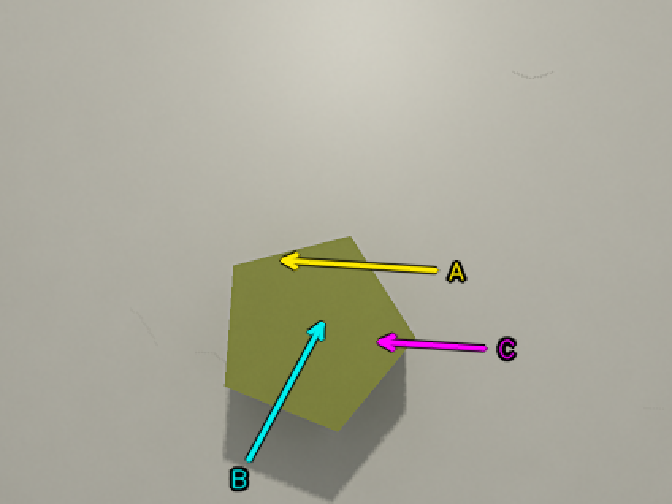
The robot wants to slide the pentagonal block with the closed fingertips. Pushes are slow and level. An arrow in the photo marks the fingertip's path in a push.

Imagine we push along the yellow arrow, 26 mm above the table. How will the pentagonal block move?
It slides, and turns counterclockwise by about 35° (seen from above).
